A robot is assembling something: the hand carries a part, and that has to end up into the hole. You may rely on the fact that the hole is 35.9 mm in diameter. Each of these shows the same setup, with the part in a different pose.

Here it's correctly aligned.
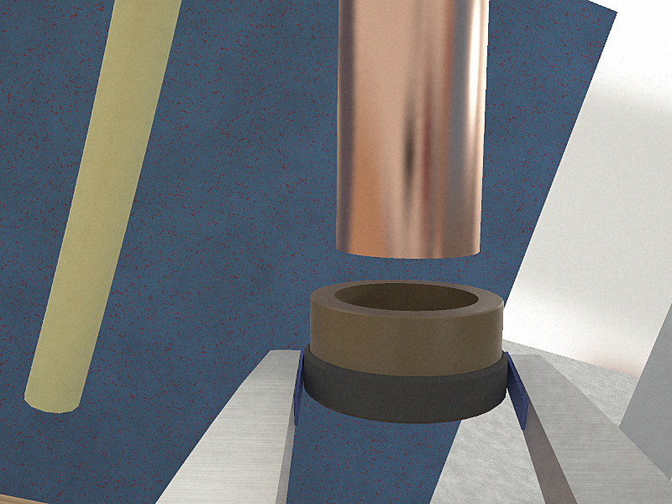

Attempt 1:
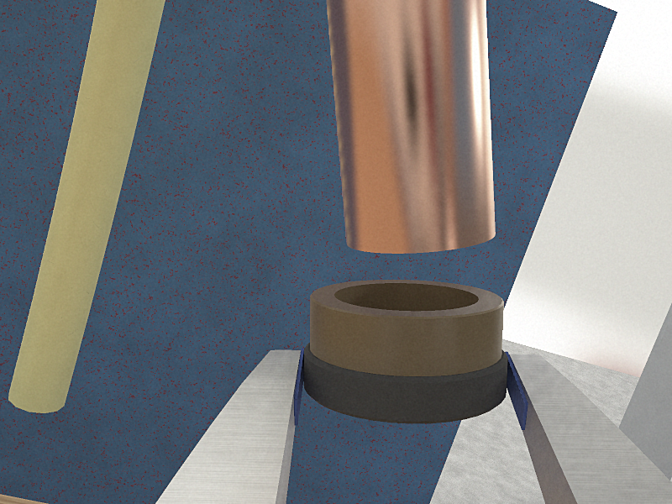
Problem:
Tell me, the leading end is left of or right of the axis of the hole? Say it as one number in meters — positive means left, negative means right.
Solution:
-0.0031

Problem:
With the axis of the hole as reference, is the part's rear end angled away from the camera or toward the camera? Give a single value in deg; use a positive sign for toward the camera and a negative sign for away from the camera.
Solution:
4

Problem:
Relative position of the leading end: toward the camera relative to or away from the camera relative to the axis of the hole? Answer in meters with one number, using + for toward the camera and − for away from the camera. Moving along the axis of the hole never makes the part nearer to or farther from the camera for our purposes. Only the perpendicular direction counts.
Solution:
0.0055
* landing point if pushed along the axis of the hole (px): [418, 300]

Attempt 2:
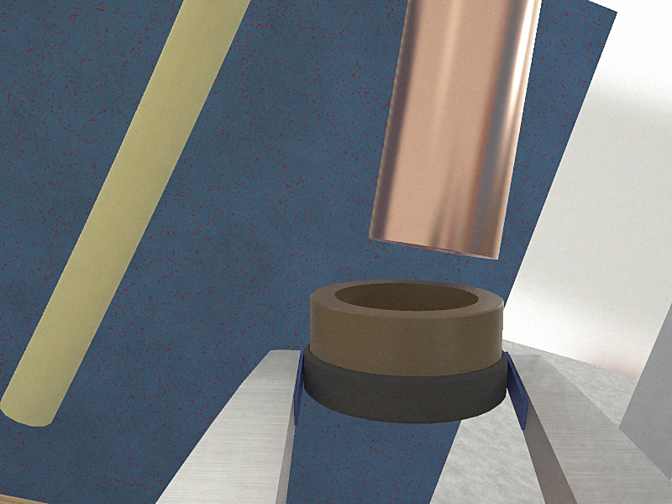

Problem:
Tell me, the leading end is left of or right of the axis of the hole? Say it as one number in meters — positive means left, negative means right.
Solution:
-0.0065

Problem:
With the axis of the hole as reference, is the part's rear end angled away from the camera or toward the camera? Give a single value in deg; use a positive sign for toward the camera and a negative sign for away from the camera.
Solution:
-9

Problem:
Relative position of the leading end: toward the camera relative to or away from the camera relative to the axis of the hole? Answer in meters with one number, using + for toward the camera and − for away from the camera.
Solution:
-0.0175
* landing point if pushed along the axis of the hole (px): [431, 284]

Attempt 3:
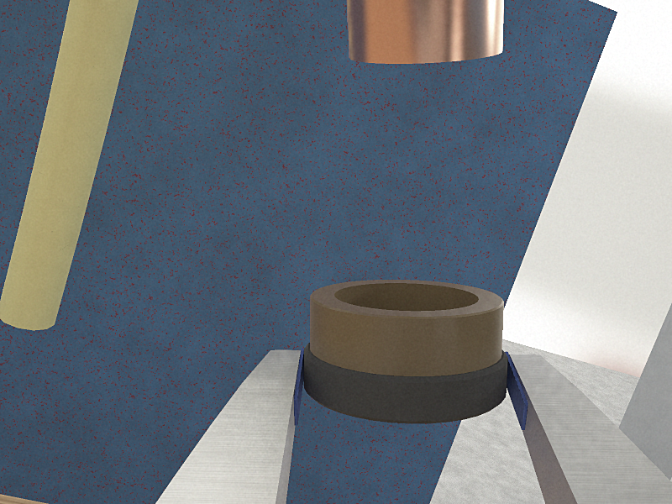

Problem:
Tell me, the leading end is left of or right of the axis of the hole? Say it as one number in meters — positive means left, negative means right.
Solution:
-0.0031

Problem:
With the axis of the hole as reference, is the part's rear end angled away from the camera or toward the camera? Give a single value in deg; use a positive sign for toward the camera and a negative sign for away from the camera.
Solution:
14

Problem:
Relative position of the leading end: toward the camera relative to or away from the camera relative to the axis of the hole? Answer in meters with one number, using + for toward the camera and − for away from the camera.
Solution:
0.0041
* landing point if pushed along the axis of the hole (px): [418, 299]

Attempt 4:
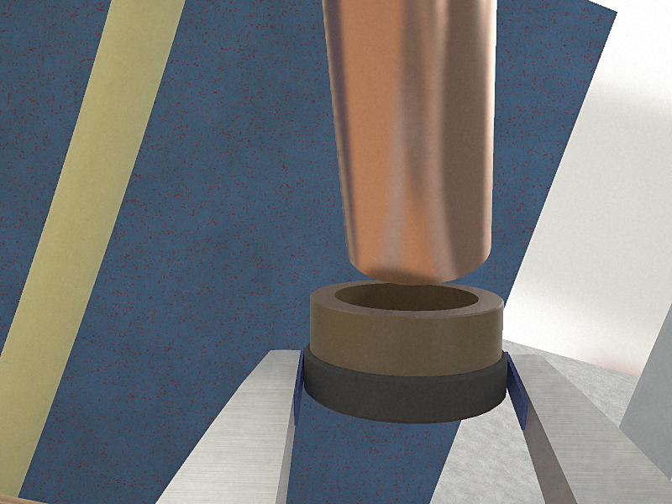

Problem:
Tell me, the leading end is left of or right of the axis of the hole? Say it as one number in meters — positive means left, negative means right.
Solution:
-0.0027

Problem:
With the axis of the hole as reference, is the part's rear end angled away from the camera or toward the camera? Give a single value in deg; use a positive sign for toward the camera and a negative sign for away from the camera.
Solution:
24

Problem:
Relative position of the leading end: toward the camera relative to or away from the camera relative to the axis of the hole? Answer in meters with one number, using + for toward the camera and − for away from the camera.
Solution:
0.0004
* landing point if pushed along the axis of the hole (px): [416, 296]

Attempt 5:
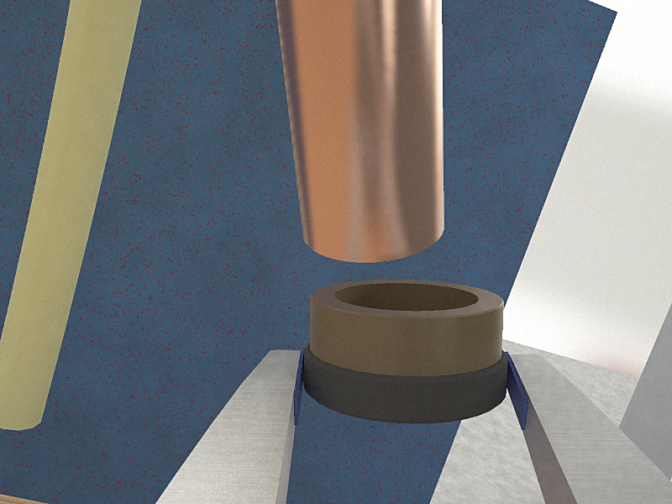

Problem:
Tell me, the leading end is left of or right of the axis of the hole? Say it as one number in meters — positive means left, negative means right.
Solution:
0.0086

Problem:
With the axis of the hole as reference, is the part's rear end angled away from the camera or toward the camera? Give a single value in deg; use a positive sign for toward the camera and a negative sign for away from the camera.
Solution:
21

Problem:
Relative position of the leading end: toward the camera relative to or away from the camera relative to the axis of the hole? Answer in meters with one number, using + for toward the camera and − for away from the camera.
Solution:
-0.0016
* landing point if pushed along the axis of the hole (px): [371, 293]

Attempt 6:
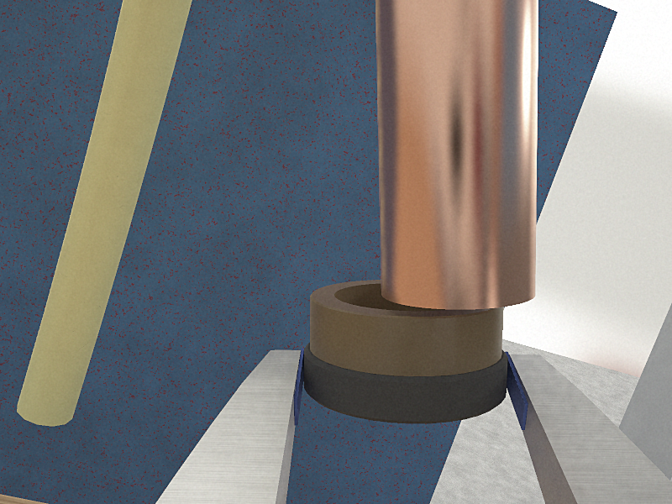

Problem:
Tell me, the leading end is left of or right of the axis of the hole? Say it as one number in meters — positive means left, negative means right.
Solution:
-0.0122

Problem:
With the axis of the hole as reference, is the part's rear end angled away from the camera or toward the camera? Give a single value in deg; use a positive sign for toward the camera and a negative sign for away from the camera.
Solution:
1

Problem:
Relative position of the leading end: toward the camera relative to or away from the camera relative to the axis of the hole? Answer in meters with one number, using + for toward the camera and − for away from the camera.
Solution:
0.0103
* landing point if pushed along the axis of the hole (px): [456, 305]

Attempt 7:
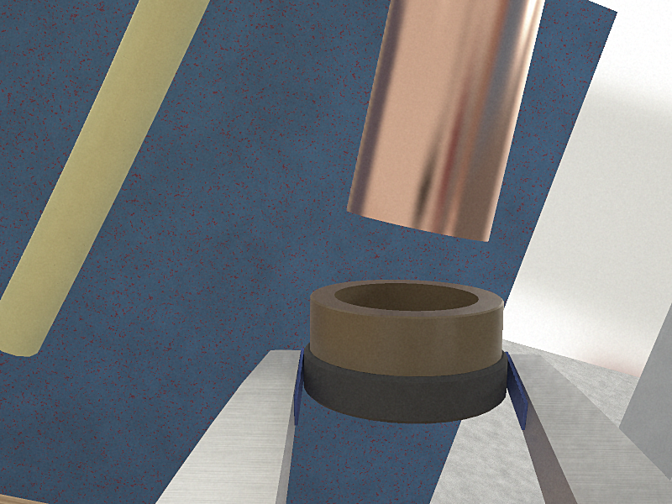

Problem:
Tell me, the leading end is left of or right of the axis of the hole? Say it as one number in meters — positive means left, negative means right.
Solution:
-0.0022

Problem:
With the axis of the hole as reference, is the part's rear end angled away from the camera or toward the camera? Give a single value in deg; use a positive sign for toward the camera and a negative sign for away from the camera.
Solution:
-3

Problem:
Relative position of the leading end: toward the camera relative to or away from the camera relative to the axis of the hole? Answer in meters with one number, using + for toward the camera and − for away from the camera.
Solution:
0.0010
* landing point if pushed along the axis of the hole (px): [414, 296]
